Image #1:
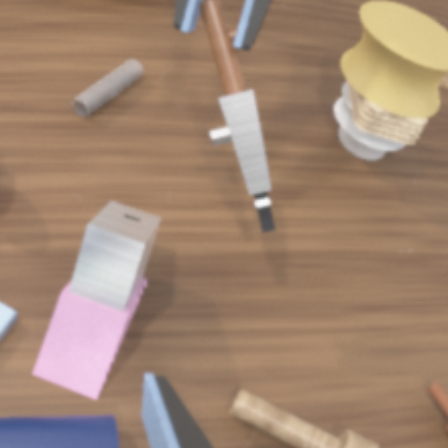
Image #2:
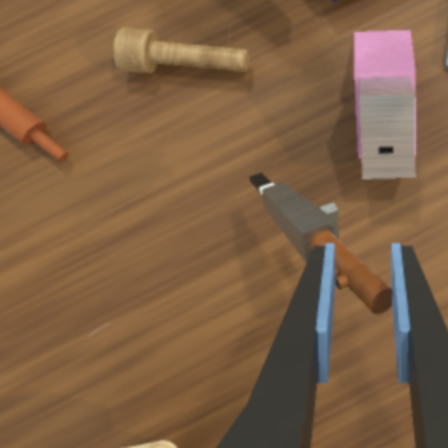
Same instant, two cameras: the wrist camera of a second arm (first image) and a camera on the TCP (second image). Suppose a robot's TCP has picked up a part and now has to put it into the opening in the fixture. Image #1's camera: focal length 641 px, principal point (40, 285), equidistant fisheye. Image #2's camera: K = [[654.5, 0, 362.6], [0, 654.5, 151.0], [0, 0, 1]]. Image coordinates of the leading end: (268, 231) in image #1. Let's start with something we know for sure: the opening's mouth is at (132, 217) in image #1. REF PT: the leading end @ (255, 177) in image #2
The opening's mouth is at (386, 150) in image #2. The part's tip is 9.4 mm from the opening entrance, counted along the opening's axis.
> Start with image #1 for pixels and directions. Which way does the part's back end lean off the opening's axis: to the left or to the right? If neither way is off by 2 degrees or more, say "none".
left
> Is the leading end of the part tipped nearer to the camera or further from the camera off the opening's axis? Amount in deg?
6 degrees nearer
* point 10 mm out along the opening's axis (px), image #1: (141, 186)
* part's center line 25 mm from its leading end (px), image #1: (249, 147)
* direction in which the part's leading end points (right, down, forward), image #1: [0.27, 0.94, 0.18]
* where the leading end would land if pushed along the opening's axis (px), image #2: (260, 164)
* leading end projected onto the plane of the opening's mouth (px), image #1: (258, 259)
